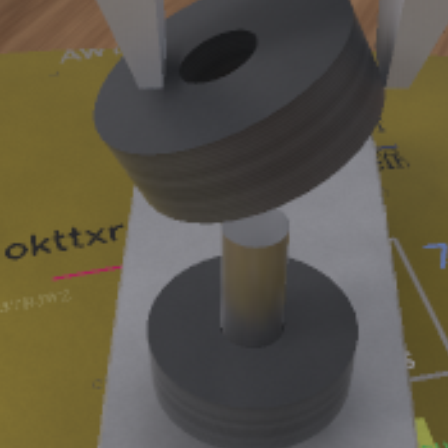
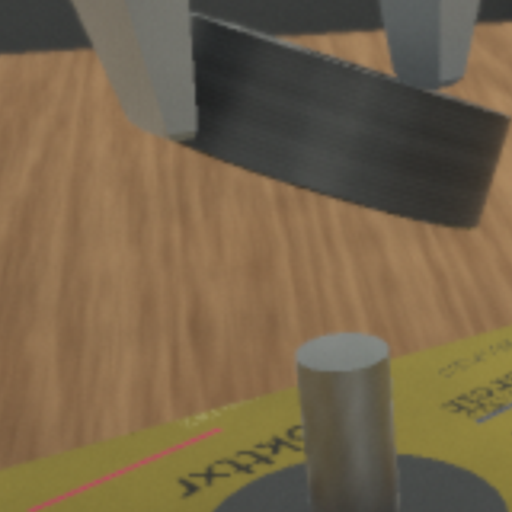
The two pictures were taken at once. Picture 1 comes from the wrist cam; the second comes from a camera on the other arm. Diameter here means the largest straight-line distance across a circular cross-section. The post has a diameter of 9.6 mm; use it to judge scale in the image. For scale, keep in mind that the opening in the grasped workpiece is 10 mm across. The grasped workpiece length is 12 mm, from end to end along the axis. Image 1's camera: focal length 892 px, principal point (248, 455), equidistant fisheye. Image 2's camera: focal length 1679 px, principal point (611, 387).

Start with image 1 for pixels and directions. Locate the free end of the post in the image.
(255, 224)
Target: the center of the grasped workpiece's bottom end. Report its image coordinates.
(257, 126)
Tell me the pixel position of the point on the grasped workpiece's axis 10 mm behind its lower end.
(223, 65)
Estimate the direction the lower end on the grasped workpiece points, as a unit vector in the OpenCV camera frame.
[0.40, 0.48, 0.78]
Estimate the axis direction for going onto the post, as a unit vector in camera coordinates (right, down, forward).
[-0.01, 0.56, 0.83]
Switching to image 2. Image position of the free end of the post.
(342, 351)
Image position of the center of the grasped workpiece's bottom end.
(318, 177)
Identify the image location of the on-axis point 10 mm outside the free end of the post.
(334, 261)
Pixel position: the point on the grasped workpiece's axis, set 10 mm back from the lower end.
(347, 80)
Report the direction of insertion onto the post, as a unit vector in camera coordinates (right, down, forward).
[0.01, 0.90, 0.44]
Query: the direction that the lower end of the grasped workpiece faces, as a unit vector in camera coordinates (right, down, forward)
[-0.31, 0.94, 0.15]
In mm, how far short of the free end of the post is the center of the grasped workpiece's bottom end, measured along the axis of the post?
18 mm
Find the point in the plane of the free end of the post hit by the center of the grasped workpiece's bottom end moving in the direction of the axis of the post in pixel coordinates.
(332, 344)
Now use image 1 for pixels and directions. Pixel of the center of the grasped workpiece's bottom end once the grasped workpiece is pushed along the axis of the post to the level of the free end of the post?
(255, 234)
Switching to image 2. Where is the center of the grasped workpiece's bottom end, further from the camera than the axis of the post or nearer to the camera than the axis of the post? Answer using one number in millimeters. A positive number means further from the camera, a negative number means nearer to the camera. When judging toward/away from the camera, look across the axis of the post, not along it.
2
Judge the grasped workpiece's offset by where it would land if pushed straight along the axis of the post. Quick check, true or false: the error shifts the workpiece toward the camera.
False
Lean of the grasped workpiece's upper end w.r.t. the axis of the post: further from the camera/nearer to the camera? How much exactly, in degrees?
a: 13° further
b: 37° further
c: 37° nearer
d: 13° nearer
a
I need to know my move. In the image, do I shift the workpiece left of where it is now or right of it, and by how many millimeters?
Right of it, 1 mm
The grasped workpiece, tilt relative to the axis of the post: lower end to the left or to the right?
Left
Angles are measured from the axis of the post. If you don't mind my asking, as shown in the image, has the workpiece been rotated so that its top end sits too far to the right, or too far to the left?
Its top end sits 21° too far to the right.
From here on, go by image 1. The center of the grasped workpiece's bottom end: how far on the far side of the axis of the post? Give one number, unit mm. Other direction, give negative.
-2
